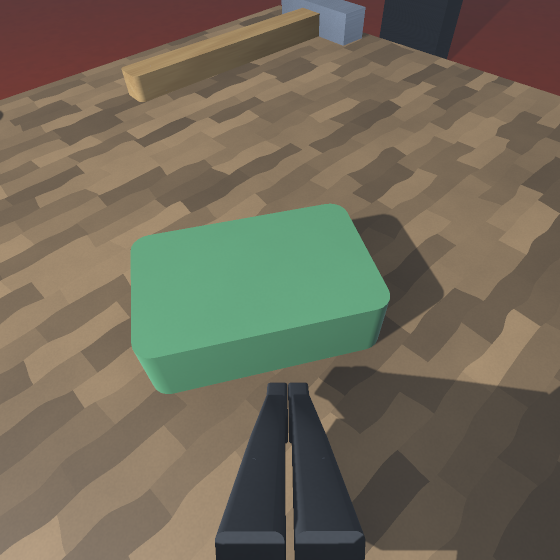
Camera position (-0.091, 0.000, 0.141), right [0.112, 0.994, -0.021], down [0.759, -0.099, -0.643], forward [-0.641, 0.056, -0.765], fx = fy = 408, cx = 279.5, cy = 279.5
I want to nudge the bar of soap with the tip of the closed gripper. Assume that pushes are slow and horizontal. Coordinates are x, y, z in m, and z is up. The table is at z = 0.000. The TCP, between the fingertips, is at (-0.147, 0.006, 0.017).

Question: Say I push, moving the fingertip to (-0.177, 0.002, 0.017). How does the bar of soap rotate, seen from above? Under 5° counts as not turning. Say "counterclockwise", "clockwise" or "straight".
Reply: straight
